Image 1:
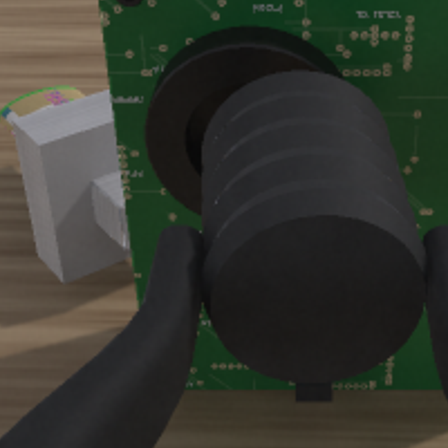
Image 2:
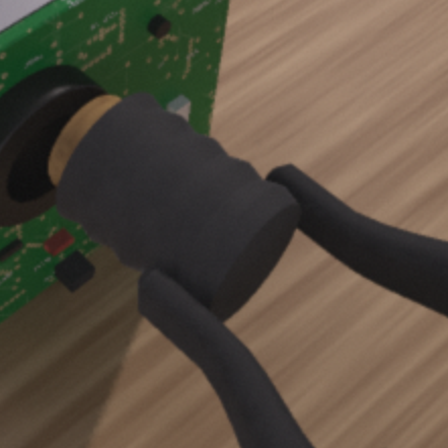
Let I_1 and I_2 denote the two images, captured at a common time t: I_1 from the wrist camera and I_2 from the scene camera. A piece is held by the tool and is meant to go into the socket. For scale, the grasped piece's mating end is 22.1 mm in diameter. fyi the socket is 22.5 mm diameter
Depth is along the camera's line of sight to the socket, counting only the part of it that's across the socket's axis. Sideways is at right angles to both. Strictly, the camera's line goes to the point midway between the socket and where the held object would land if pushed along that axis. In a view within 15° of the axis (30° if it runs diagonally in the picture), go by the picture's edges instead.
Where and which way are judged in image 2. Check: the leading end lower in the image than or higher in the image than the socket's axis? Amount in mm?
higher, 7.7 mm
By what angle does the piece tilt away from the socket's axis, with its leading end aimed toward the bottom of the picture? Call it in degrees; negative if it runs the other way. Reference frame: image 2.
5
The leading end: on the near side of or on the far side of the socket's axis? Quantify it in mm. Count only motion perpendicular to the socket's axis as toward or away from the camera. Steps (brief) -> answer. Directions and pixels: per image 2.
Image 2: leading end at [84, 139], socket at [49, 158]
Image 1: leading end at [293, 136], socket at [250, 143]
Let g be the gap along the axis, d the offset away from image 2's camera, and s the offset downward in image 2
s ≈ -7.7 mm
In image 2 it looks 2.5 mm out along the axis: 0.88 g + 0.47 d + 0.01 s = 2.5
In image 1 it looks 7.0 mm across the axis (right is positive): 0.57 d - 0.82 s = 7.0
Solving: g = 2.3 mm, d = 1.2 mm
Answer: far side, 1.2 mm
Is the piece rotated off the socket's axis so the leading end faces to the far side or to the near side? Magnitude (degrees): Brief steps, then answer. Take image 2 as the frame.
Leading end at [84, 139]
30 mm back along its center line: [197, 222]
If it were straight, that would be at [188, 230]
The difference has a component of 2.4 px to the far side
At about 1.81 px/mm, that's 2.4 / 1.81 = 1.3 mm
Its back end leans asin(1.3 / 30) = 2° that way, so its leading end points to the near side
Answer: near side, 2°
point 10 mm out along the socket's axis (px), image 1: [247, 174]
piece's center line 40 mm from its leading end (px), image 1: [315, 285]
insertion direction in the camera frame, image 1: [0.00, -0.57, 0.82]
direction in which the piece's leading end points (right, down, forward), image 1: [-0.09, -0.57, 0.82]
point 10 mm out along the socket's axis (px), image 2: [82, 188]
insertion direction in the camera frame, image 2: [-0.68, -0.58, 0.45]
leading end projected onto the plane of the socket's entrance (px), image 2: [76, 132]
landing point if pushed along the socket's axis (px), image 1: [293, 129]
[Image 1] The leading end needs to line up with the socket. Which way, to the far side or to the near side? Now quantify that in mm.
far side, 3.2 mm
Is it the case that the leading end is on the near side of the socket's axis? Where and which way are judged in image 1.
yes
